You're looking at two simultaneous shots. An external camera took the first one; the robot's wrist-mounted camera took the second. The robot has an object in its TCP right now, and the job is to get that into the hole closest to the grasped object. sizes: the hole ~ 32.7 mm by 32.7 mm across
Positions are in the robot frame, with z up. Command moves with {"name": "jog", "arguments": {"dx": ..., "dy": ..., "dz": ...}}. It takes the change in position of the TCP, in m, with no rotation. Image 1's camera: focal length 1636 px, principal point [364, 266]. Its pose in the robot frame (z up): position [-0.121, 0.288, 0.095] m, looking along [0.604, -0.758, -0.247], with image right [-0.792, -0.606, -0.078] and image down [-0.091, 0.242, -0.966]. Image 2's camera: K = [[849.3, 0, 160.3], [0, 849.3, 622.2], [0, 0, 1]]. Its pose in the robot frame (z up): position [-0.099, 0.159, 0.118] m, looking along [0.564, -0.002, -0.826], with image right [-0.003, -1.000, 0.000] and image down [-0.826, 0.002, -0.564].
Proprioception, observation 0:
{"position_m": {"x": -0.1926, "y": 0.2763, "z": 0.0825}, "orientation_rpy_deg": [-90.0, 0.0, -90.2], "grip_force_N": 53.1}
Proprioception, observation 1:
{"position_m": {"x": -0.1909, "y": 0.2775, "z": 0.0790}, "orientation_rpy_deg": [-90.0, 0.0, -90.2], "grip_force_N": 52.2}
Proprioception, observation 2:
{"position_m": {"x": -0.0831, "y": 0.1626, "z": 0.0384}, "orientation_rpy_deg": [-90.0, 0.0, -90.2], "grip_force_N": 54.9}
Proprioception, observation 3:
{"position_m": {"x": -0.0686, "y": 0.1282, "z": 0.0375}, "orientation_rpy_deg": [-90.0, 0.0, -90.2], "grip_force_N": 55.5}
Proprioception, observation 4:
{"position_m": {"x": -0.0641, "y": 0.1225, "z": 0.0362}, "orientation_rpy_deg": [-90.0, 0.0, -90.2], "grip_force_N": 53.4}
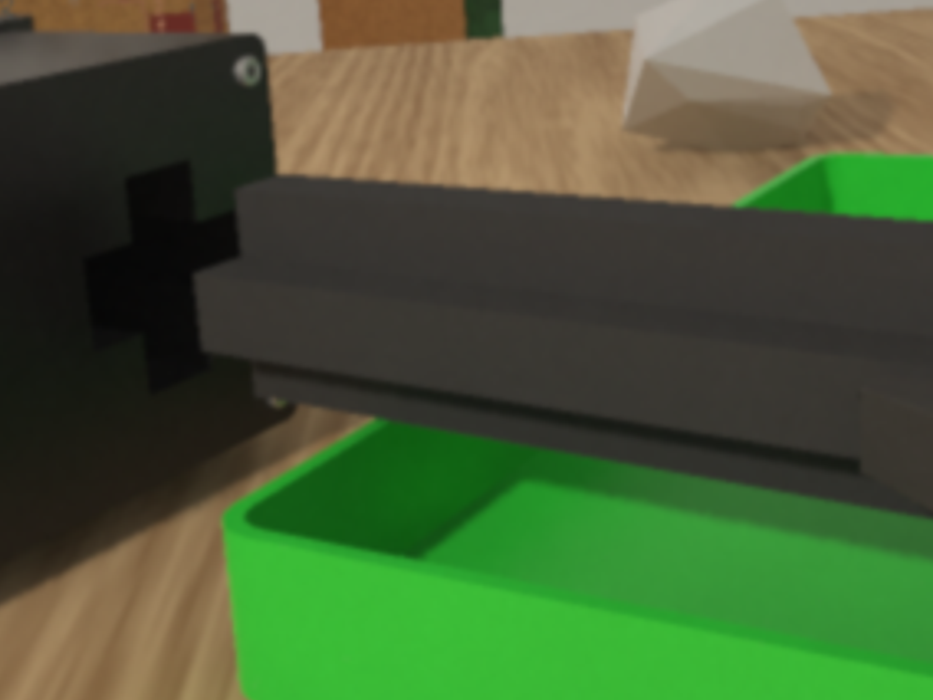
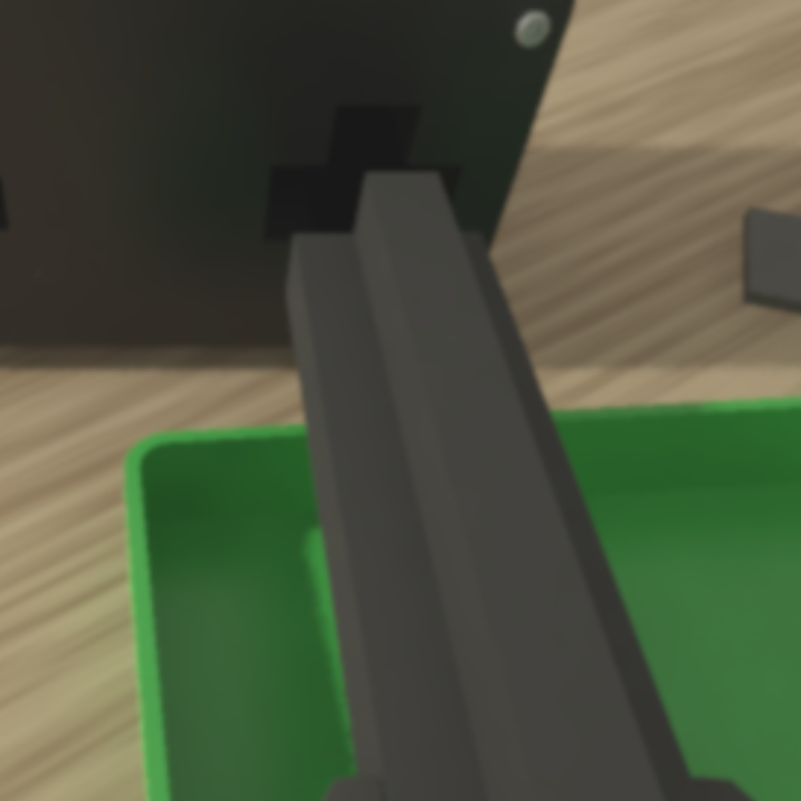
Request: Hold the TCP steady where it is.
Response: {"name": "jog", "arguments": {"dx": 0.0000, "dy": 0.0000, "dz": 0.0000}}
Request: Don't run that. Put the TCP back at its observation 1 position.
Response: {"name": "jog", "arguments": {"dx": -0.1268, "dy": 0.1550, "dz": 0.0428}}
